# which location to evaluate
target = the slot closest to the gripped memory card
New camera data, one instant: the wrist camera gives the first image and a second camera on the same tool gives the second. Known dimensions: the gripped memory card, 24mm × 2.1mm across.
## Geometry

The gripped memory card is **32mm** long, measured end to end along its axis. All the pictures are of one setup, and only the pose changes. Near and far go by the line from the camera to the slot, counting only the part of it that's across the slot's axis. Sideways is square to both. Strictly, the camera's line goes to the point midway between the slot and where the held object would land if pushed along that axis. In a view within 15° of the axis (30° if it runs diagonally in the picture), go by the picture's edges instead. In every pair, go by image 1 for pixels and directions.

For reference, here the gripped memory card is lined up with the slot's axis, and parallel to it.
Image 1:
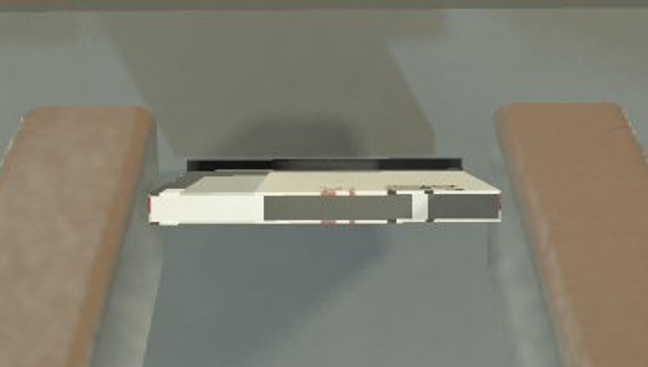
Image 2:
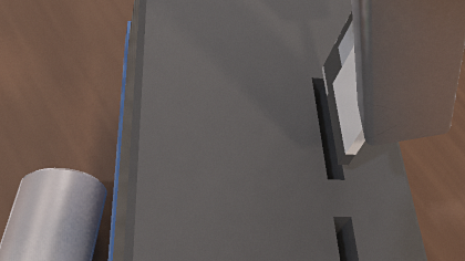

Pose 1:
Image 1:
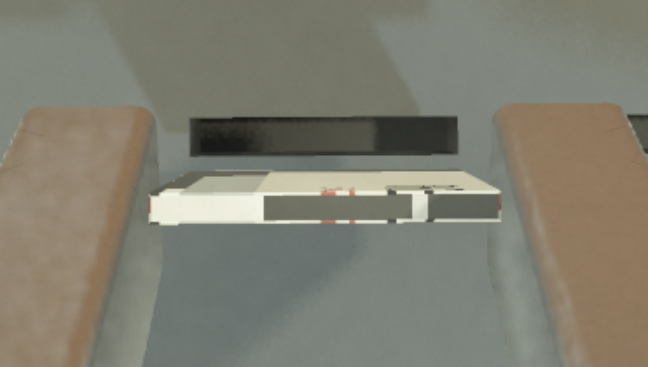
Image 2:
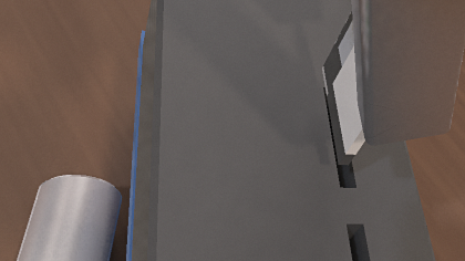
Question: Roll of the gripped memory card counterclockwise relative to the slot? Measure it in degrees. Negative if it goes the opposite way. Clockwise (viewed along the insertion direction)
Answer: 0.0

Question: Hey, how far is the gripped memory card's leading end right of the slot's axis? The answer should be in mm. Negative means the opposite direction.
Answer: 0.1

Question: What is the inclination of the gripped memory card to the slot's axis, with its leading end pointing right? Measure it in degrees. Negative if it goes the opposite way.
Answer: 0.0

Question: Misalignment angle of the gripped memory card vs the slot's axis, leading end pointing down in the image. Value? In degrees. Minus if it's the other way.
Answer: 0.0

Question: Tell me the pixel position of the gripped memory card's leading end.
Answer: (324,181)

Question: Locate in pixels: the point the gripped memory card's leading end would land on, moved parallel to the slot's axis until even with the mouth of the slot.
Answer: (324,177)

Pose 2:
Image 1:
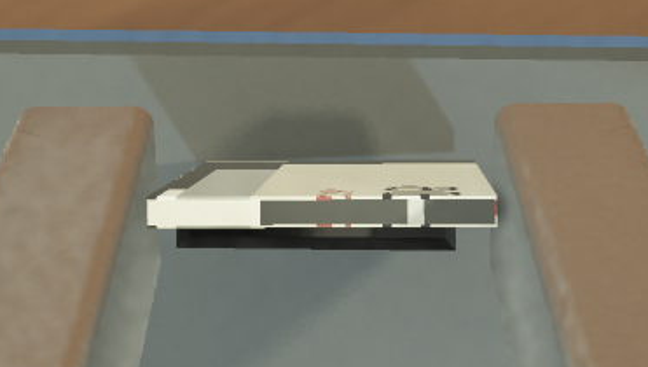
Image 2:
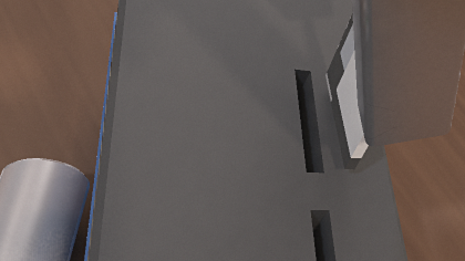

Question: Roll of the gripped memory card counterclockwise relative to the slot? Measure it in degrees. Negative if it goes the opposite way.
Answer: 1.1

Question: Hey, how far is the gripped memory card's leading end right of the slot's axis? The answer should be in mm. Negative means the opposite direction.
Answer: 2.1

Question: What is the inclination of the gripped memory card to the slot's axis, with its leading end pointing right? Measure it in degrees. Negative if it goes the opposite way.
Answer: 3.0

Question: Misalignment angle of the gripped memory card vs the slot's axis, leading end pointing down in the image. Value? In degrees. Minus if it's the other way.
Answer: -2.1

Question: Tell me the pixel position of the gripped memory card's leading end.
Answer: (339,172)

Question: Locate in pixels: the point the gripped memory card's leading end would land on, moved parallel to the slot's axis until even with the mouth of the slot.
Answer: (339,170)

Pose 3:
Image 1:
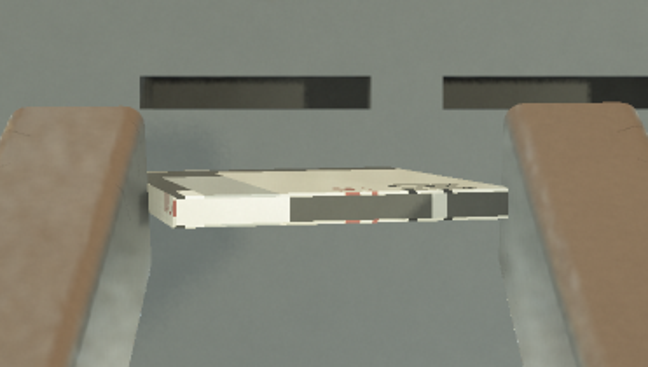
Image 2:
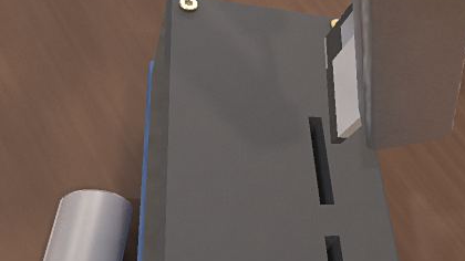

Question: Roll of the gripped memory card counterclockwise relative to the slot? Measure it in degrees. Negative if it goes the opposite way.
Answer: 0.4

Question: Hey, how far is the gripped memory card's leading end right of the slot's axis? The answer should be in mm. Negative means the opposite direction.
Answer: 1.7

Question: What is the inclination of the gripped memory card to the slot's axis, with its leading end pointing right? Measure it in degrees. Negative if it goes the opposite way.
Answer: -13.7

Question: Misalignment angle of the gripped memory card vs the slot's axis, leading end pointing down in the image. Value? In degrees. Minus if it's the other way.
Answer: -0.2

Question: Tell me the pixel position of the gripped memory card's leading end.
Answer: (258,181)

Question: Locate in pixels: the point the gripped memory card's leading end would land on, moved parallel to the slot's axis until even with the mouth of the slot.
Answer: (270,165)

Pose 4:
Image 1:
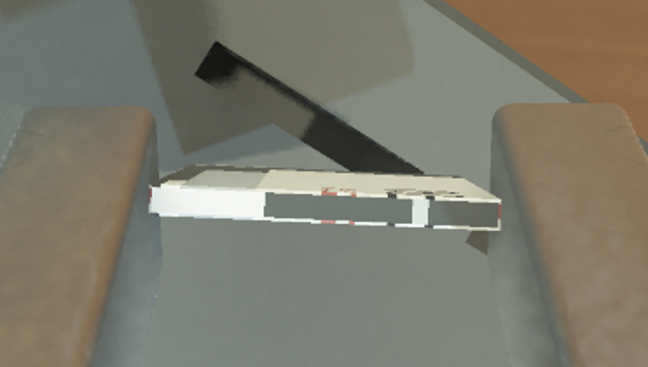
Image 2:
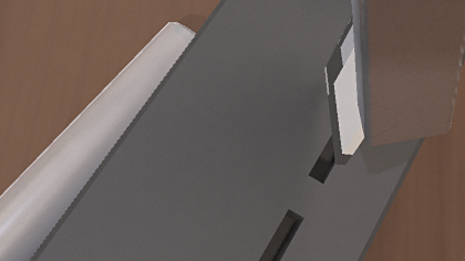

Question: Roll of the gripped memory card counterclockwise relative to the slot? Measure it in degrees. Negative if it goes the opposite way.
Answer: 29.3

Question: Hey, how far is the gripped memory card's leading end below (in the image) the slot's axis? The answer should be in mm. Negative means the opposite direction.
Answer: 3.8

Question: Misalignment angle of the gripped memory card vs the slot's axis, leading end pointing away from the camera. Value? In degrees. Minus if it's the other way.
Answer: 24.1

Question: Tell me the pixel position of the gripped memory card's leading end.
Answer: (324,181)

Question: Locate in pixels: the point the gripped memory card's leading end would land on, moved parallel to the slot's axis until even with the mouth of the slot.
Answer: (297,163)
